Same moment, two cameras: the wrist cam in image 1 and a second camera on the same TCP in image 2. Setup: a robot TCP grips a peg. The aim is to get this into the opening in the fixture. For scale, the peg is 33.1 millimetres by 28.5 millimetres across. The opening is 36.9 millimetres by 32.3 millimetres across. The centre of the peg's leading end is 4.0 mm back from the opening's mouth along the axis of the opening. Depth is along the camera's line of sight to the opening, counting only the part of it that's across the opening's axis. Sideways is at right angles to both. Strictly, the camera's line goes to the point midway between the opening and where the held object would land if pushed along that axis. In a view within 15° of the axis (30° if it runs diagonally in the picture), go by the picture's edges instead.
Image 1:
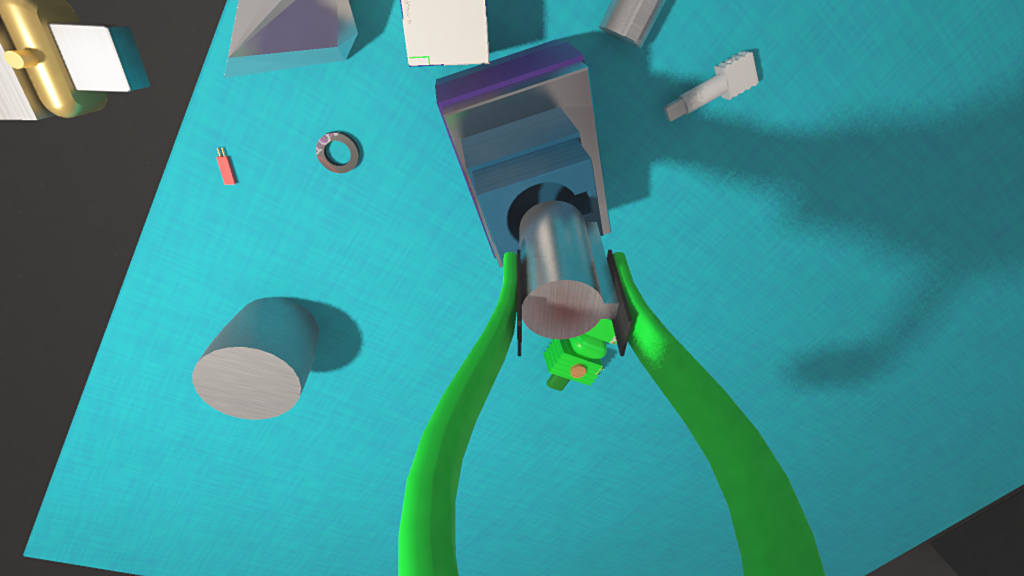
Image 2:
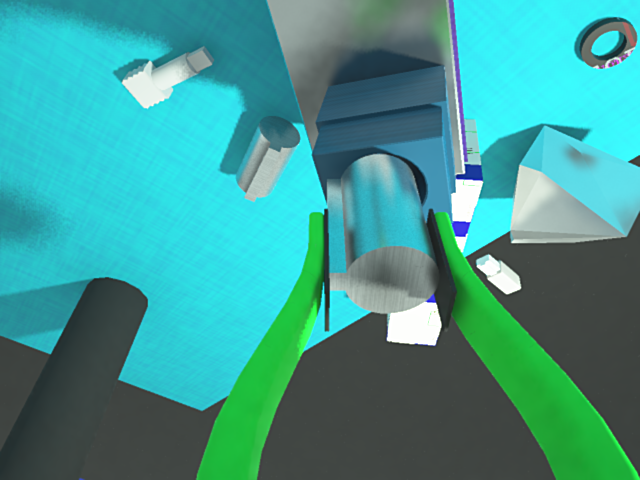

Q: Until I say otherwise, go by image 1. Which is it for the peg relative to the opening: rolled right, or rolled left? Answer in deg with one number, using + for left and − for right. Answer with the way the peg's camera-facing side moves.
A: -15

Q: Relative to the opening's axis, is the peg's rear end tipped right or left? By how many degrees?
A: left, 9 degrees

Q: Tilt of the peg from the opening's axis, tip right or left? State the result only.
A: right

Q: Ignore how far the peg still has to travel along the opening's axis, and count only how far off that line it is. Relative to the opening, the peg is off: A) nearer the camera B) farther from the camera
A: B

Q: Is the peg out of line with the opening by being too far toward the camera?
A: No

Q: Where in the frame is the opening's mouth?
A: (544,217)

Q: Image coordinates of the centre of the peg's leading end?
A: (552,229)

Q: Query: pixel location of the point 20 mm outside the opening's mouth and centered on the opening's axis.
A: (555,243)

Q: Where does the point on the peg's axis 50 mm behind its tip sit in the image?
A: (562,310)

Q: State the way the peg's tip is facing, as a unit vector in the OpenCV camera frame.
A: [0.00, -0.64, 0.77]

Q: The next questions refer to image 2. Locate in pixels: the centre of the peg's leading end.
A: (376,187)

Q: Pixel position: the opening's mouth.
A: (384,190)

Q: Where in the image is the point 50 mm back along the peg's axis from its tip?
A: (391,280)

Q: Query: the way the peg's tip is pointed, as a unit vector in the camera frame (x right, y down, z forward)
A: [0.00, -0.64, 0.77]

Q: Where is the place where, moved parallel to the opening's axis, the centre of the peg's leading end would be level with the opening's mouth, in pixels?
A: (377,181)

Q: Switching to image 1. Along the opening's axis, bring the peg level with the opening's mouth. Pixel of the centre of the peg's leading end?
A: (550,224)

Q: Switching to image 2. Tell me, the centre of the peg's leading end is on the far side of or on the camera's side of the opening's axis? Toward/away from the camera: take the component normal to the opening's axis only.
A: camera's side
